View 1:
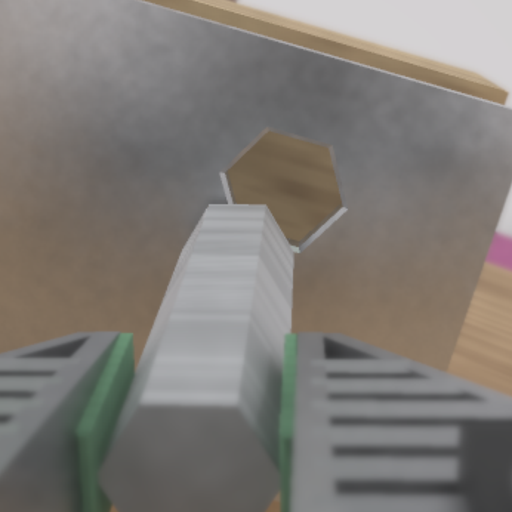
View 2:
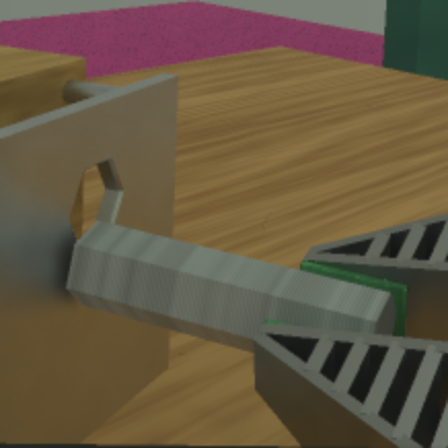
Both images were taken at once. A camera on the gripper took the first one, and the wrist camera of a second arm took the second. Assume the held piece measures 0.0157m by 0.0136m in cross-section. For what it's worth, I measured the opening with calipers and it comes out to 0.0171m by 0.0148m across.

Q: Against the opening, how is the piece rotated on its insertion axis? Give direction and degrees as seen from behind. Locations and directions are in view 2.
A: Anticlockwise 15°
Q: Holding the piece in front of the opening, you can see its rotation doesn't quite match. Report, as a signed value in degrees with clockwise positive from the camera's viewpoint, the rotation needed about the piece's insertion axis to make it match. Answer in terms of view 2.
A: +15 degrees
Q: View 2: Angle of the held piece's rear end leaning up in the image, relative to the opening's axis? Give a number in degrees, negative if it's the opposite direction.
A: -2
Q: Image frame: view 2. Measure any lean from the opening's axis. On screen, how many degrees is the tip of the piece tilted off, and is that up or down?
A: 2°, up
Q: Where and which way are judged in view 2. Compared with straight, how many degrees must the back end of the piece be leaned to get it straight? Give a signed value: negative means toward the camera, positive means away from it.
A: -3°
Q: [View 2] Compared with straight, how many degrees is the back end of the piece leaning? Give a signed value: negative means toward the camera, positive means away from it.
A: +3°
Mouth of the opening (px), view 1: (283, 190)
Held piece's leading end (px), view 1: (237, 251)
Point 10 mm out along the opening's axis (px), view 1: (280, 207)
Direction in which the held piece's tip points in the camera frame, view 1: [0.03, -0.27, 0.96]
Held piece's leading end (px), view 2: (89, 262)
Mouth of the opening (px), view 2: (97, 204)
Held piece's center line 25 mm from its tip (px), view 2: (210, 294)
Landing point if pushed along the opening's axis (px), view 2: (84, 261)
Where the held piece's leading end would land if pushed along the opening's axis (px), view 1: (238, 248)
